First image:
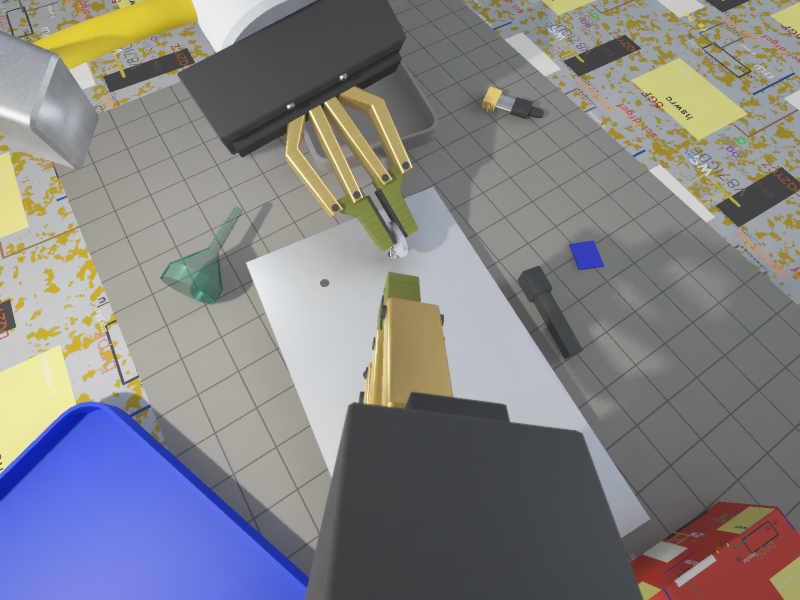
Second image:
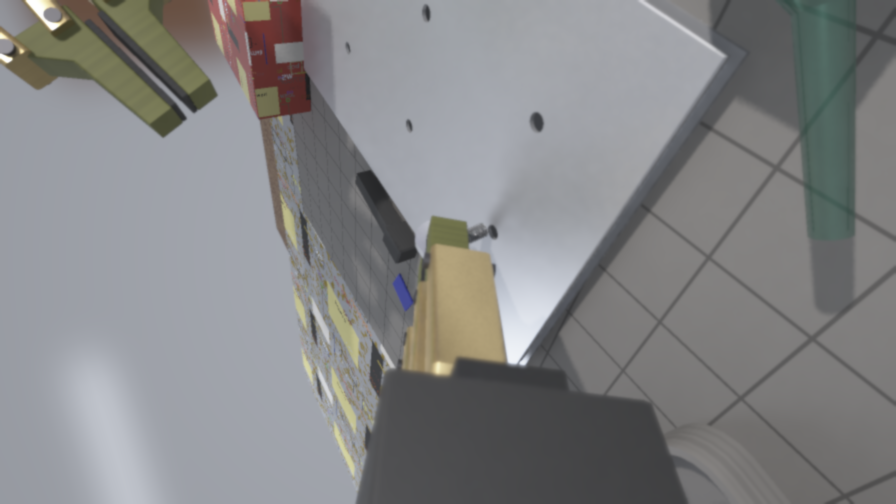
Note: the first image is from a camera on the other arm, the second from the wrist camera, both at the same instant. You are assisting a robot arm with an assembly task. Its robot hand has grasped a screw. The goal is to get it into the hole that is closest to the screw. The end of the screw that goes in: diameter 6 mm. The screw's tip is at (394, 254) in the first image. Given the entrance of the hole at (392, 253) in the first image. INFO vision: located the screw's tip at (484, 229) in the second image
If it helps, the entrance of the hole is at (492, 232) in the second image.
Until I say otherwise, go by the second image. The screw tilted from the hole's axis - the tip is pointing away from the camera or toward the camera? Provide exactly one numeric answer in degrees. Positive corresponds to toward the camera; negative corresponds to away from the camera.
+5

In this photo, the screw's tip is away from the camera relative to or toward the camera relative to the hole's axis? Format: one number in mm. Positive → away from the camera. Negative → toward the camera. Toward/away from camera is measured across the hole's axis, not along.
+1.6

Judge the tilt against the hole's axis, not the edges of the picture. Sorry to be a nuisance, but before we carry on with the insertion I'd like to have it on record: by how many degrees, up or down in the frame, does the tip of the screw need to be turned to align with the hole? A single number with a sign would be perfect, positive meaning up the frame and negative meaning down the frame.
-4°

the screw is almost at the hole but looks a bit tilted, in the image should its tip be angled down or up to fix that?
its tip should be angled down.
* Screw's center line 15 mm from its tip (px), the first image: (396, 242)
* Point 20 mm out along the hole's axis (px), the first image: (392, 238)
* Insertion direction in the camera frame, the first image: [-0.01, 0.39, 0.92]
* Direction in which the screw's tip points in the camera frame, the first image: [-0.11, 0.45, 0.88]
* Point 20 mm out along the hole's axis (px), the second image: (449, 247)
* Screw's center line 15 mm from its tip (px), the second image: (451, 243)
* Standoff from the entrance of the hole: 2.3 mm
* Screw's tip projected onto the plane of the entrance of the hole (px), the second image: (488, 227)
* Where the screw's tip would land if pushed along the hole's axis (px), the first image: (394, 256)

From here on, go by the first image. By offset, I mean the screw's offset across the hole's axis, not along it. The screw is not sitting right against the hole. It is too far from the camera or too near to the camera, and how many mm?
Too near to the camera, by 2.3 mm.

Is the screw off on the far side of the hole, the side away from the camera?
No
